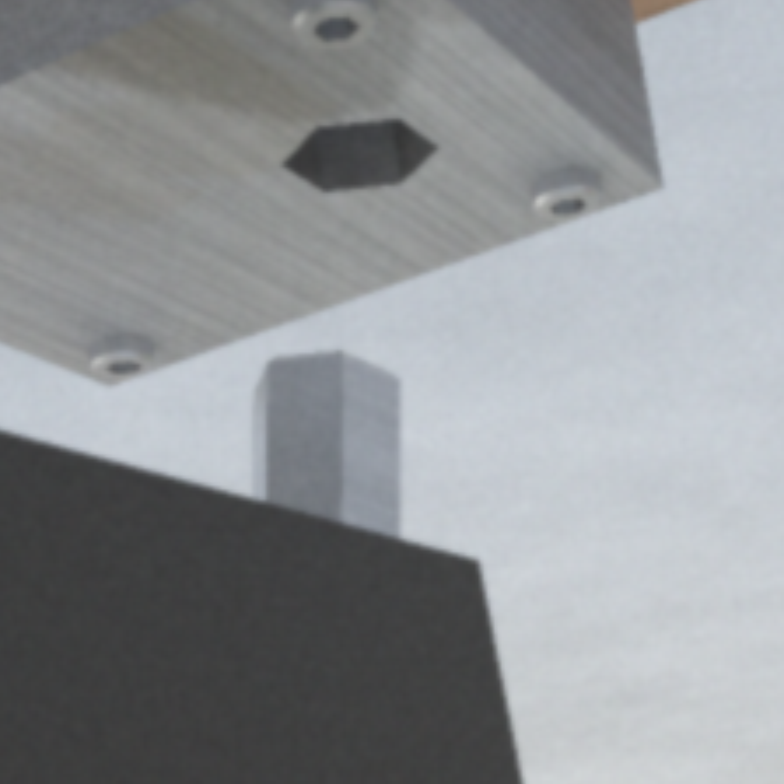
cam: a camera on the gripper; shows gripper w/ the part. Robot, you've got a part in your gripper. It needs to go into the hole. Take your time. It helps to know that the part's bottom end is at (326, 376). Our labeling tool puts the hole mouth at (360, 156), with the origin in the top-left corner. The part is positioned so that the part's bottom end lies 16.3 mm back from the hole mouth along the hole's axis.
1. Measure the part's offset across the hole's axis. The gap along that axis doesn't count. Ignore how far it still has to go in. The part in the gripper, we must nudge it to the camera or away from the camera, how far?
Away from the camera, 3.2 mm.
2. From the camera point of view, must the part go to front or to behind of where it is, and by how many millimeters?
To behind, 3.2 mm
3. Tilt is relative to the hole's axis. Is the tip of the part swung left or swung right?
It's swung right.
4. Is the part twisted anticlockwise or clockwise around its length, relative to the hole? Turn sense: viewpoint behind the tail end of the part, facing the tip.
anticlockwise
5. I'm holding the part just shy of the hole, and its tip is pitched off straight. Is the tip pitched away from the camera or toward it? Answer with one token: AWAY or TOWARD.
AWAY
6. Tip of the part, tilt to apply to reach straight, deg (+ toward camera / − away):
3°
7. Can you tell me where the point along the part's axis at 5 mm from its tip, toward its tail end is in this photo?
(325, 450)
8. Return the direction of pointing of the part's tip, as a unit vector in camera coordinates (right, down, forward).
[-0.02, -0.98, 0.19]
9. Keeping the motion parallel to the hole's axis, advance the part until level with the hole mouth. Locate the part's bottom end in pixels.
(291, 141)
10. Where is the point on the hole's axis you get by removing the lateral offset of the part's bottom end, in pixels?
(396, 385)
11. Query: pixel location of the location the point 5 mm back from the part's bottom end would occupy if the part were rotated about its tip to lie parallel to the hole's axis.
(337, 450)
